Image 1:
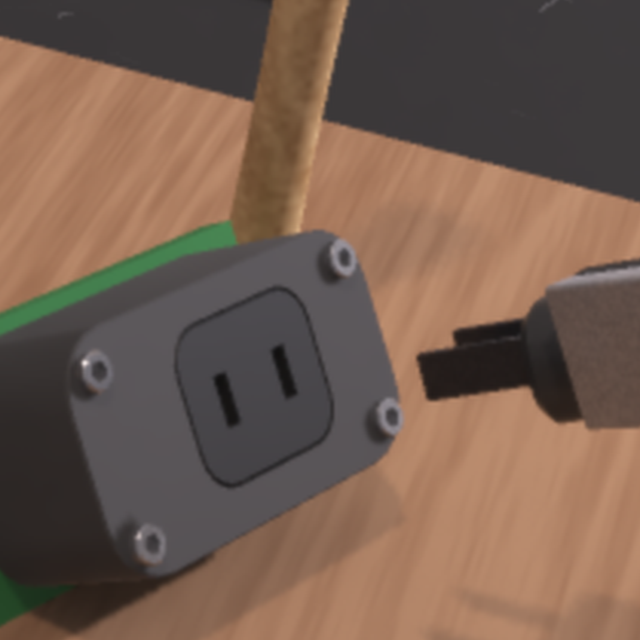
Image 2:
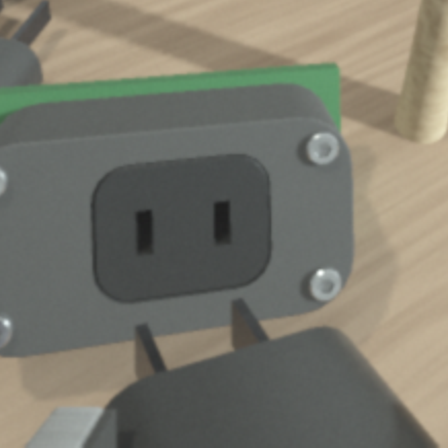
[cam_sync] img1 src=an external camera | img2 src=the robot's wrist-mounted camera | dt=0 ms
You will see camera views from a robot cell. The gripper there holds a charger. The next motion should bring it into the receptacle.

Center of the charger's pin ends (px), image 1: (440, 365)

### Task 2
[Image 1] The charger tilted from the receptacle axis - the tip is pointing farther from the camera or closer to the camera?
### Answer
Closer

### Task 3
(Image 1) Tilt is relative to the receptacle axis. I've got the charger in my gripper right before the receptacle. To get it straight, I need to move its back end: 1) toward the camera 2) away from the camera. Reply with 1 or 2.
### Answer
1
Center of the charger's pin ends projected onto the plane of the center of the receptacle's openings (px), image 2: (189, 232)
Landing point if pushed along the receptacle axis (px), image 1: (261, 389)
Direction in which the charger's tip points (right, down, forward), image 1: [-0.81, 0.16, 0.56]
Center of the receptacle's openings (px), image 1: (255, 385)
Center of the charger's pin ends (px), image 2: (189, 332)
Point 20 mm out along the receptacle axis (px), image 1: (366, 370)

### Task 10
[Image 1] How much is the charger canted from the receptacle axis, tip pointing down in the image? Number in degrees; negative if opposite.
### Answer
1.1
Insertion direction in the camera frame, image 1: [-0.64, 0.13, 0.75]
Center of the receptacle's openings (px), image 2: (183, 228)
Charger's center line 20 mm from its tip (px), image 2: (237, 424)
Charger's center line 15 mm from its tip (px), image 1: (548, 347)

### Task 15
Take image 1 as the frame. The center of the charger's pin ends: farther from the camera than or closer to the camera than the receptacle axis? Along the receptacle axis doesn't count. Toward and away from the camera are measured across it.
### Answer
Farther

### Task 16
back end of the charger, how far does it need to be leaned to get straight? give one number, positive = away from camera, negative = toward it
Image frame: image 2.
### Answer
-1.8°

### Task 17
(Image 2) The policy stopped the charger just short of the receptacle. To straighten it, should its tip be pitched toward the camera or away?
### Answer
Its tip should be pitched away from the camera.
